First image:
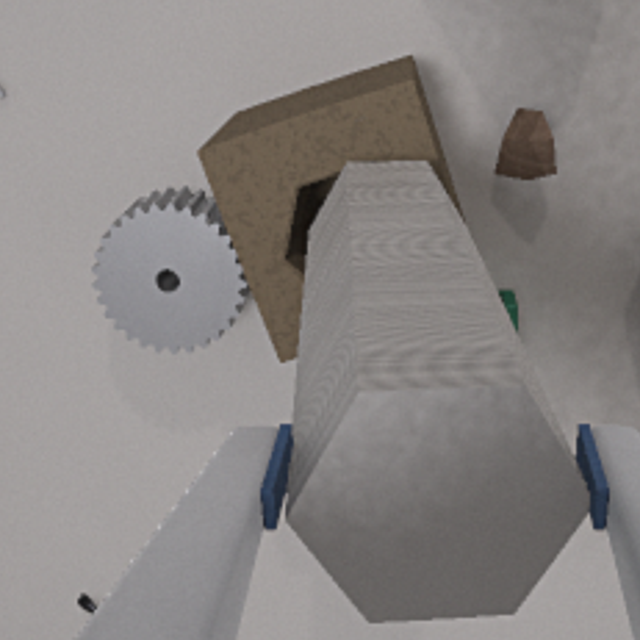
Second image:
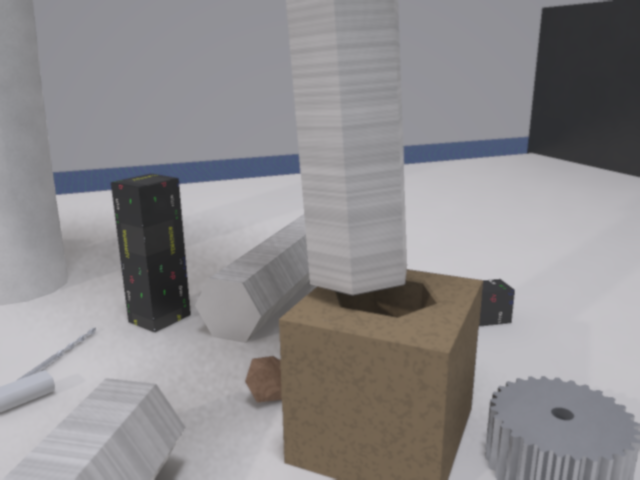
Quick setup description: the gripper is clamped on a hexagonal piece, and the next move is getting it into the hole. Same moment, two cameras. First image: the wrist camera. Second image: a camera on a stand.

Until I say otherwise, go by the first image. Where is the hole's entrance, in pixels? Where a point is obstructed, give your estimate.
(356, 237)
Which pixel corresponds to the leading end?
(387, 227)
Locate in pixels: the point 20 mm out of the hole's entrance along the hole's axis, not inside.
(352, 261)
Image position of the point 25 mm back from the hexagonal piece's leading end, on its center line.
(393, 255)
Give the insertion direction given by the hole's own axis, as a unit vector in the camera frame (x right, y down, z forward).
[-0.02, -0.46, 0.89]
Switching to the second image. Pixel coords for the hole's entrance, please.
(384, 293)
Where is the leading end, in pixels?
(359, 274)
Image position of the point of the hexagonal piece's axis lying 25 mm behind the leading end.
(356, 211)
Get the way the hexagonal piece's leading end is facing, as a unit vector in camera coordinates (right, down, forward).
[0.08, 0.96, 0.28]
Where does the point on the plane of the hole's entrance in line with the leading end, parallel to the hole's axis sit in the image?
(359, 291)
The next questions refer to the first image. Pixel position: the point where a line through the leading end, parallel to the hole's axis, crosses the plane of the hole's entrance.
(388, 220)
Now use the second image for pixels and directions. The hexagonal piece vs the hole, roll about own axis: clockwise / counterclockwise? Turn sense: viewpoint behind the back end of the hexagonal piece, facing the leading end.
Clockwise
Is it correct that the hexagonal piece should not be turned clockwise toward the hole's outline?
Yes
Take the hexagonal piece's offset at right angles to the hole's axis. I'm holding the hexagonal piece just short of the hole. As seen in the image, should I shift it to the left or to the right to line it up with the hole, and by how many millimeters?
To the right, 9.7 mm
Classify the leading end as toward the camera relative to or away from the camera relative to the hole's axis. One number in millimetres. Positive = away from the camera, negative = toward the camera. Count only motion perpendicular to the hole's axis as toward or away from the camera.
1.1
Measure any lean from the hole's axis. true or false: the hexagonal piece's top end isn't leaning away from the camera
false
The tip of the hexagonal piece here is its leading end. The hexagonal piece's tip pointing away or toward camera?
toward
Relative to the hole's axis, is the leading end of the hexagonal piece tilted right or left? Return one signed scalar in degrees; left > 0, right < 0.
-4
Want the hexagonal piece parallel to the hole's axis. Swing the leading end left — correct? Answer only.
Yes
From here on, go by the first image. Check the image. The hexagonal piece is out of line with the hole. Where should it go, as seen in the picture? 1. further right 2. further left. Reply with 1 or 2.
2
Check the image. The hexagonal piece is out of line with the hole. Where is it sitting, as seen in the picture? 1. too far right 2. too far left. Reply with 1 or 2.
1
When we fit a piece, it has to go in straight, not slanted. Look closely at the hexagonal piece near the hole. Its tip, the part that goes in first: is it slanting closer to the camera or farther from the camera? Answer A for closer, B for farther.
B
